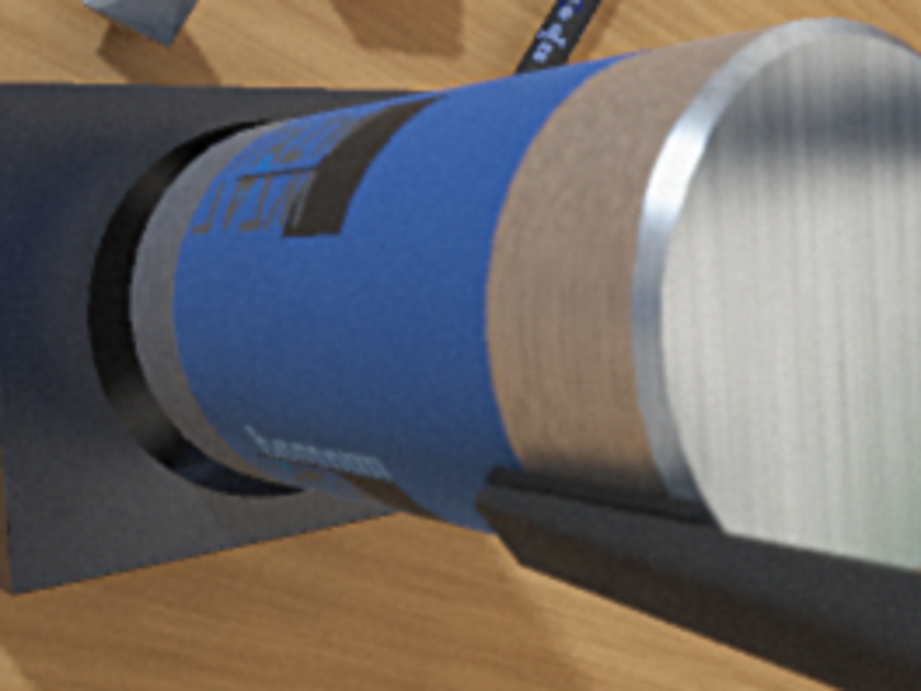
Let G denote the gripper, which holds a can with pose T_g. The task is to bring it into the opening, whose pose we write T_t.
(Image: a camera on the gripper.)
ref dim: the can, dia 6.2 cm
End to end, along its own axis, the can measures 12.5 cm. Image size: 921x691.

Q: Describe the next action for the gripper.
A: It's lined up and straight, so push it straight in.

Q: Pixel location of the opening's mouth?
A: (277, 309)

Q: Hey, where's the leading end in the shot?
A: (303, 301)

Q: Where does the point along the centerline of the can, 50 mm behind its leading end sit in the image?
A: (466, 305)

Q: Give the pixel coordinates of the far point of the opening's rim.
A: (435, 315)

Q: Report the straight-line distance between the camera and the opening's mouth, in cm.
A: 25.2 cm

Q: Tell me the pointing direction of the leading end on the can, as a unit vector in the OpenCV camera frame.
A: [-0.65, 0.00, 0.76]

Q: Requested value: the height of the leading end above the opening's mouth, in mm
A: 9 mm

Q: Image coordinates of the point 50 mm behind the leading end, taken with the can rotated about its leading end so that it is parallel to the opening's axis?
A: (468, 307)

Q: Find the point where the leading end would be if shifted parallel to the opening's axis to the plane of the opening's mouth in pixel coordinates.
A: (278, 300)
